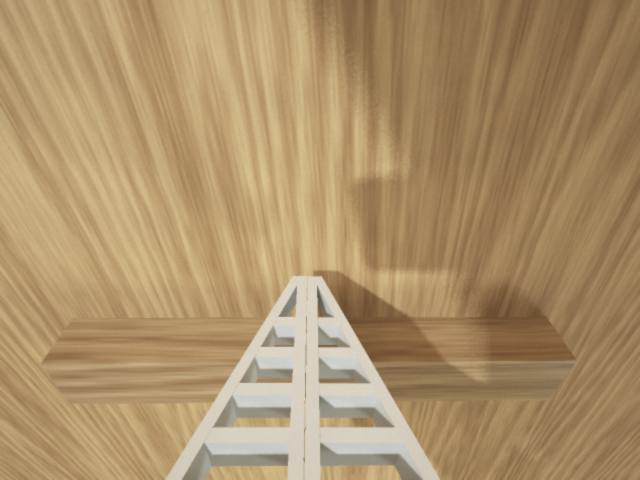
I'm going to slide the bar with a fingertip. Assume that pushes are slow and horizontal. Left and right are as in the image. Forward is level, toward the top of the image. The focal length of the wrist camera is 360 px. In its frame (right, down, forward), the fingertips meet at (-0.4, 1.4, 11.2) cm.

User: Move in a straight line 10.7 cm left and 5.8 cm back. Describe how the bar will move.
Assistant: It slides, and turns counterclockwise by about 10° (seen from above).

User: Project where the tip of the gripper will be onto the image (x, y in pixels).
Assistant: (43, 394)

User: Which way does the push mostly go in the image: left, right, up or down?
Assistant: left

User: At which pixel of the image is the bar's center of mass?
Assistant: (313, 359)
